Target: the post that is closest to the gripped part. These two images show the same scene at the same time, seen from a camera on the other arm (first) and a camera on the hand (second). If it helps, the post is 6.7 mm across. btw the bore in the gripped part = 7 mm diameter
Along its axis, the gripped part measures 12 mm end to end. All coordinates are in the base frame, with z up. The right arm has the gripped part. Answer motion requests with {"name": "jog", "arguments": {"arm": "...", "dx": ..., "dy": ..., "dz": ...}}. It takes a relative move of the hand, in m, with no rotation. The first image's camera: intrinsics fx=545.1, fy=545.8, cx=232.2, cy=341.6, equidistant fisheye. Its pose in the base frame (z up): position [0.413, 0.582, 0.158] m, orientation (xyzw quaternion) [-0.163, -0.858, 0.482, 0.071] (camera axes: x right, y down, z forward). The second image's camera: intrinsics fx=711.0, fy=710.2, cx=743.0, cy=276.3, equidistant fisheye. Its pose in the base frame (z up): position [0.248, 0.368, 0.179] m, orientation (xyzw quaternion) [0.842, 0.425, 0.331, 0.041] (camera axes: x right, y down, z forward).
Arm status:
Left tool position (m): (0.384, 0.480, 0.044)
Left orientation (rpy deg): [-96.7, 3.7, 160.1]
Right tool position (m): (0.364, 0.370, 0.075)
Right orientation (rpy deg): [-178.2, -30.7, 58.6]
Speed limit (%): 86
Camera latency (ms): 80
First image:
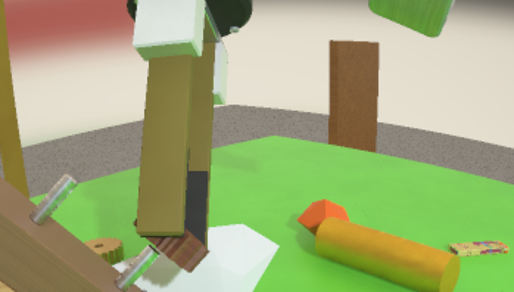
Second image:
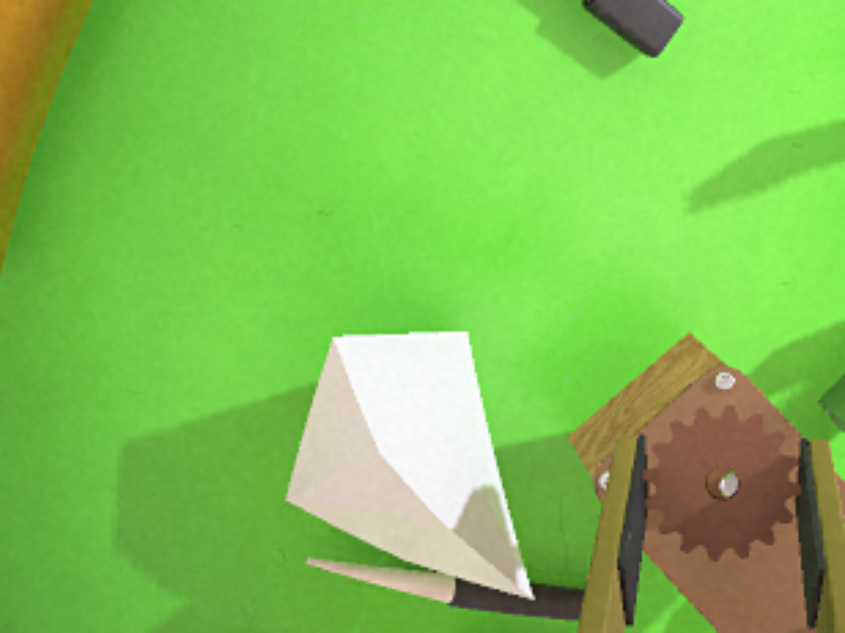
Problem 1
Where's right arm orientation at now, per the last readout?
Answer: [-178.2, -30.7, 58.6]

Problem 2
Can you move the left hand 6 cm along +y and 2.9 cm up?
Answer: {"name": "jog", "arguments": {"arm": "left", "dx": 0.000, "dy": 0.060, "dz": 0.029}}
